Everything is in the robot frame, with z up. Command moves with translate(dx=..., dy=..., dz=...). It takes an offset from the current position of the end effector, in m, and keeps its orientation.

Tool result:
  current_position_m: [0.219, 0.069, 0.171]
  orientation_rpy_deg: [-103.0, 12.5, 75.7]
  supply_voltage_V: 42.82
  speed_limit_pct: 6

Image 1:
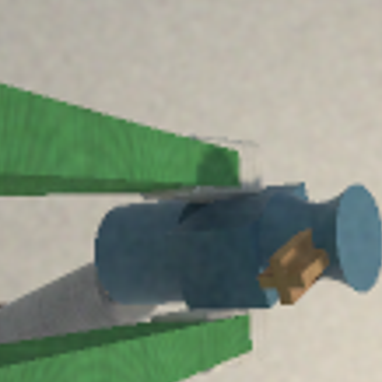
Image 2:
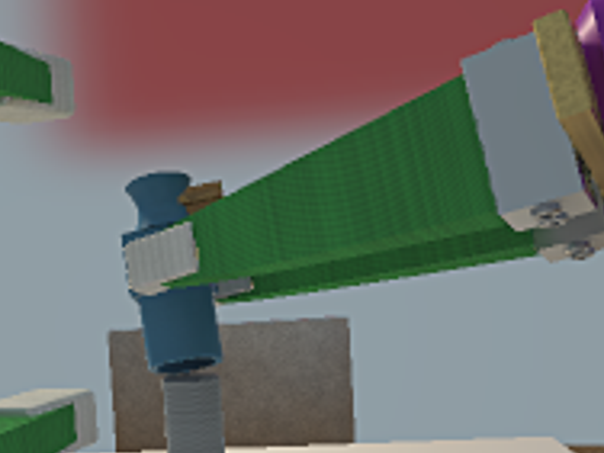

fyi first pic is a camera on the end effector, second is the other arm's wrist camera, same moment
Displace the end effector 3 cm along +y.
translate(dx=0.000, dy=0.030, dz=0.000)

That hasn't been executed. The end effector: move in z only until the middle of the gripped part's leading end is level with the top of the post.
translate(dx=0.000, dy=0.000, dz=-0.003)
